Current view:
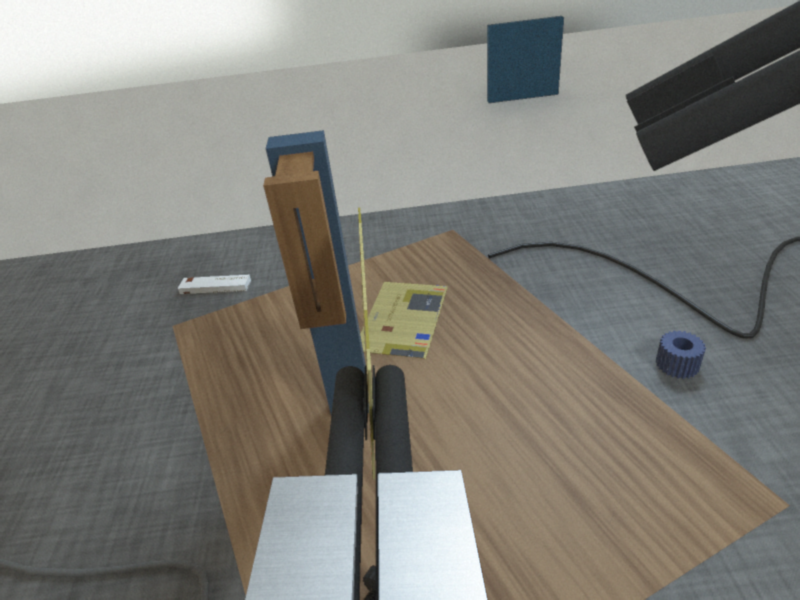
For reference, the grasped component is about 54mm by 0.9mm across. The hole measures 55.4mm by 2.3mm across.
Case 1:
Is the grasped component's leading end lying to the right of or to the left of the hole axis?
right

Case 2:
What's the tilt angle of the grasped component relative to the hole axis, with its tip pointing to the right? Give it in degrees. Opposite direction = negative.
0

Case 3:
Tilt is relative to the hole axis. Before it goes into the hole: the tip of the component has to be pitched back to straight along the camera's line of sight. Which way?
Away from the lens

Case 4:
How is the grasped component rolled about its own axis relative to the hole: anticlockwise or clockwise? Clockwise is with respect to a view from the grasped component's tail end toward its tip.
clockwise

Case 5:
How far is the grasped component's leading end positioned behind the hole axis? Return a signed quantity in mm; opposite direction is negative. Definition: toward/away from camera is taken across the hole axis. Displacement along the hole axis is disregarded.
-9.7

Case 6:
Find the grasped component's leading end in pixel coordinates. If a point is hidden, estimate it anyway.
[361, 262]

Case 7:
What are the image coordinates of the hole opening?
[308, 263]

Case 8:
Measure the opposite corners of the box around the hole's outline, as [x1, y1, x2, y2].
[293, 207, 321, 312]

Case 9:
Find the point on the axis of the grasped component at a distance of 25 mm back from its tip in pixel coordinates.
[364, 301]

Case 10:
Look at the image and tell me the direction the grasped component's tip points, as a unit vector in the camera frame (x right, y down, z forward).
[-0.09, -0.64, 0.76]

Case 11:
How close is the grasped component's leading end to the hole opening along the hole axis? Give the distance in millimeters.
14.2 mm

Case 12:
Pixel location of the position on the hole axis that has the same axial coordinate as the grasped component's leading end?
[306, 281]

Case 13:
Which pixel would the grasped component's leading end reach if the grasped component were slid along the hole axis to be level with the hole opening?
[360, 245]

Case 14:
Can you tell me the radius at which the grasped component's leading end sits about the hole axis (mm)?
24.9
